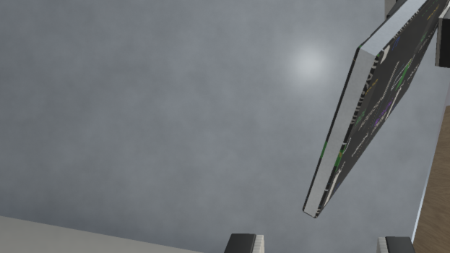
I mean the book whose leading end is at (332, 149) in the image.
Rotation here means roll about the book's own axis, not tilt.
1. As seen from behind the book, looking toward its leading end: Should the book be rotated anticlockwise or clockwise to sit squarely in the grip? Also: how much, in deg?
Clockwise, 21°
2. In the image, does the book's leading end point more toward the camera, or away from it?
Toward
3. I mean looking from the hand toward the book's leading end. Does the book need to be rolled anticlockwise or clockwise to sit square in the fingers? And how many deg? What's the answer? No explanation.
Clockwise, 21°
